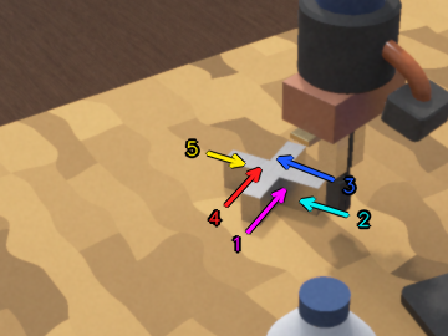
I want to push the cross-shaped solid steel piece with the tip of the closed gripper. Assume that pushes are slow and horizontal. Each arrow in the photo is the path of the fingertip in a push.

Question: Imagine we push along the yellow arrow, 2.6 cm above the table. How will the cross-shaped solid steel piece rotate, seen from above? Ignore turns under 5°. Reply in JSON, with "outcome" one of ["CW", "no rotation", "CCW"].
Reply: {"outcome": "no rotation"}
